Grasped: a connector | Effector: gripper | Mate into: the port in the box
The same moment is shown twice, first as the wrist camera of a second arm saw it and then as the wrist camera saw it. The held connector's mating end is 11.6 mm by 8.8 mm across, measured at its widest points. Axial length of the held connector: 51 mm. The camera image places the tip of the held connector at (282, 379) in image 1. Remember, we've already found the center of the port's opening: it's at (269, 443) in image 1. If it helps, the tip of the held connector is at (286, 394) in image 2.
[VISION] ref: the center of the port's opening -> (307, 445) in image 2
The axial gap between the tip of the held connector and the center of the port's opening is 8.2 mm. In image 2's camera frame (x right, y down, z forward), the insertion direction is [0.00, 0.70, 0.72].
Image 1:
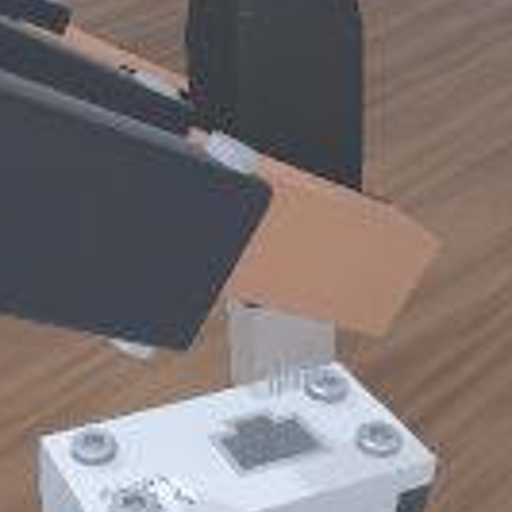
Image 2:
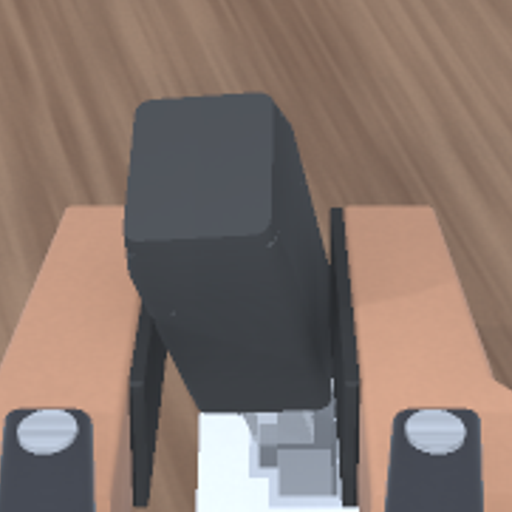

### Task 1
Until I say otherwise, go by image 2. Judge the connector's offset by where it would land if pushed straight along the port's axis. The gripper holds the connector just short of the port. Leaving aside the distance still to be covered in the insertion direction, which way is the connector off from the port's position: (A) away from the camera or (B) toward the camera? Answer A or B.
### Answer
A
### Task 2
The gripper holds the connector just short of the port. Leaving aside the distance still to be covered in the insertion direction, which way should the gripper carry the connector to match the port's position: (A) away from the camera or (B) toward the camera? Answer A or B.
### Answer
B
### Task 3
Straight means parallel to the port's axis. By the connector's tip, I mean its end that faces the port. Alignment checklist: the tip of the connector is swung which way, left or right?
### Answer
right
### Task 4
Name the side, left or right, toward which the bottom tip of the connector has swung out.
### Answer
right
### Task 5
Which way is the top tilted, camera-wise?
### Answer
Toward the camera.
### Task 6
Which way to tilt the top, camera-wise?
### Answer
Away from the camera.
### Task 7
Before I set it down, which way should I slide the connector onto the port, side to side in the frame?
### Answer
Right
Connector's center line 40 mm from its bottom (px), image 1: (273, 78)
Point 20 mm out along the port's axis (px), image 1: (286, 318)
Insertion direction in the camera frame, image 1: [0.00, 0.81, 0.59]
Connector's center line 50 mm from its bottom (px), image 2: (203, 172)
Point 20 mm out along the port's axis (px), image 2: (310, 366)
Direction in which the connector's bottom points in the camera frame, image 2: [0.15, 0.64, 0.75]
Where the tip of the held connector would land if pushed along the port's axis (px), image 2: (285, 425)
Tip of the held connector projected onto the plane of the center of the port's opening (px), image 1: (276, 428)
